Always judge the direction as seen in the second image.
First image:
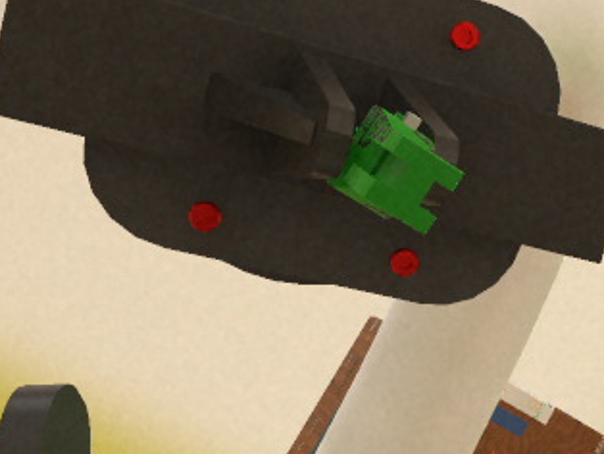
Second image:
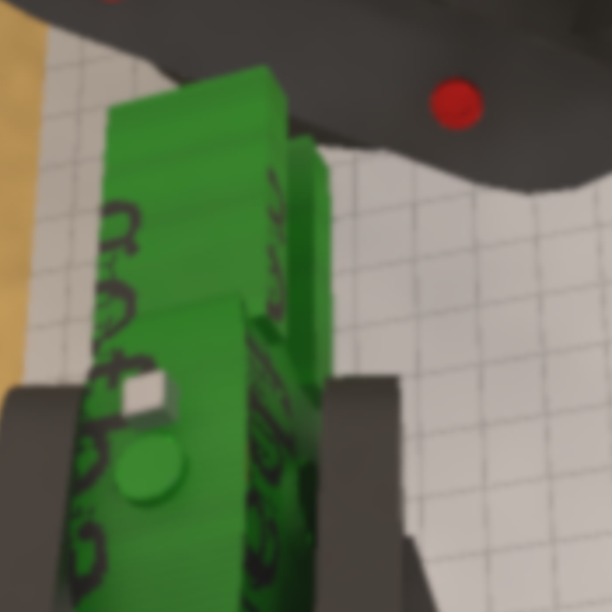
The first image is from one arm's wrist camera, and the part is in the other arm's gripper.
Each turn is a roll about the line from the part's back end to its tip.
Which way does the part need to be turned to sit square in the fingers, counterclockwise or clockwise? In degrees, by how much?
18 degrees clockwise
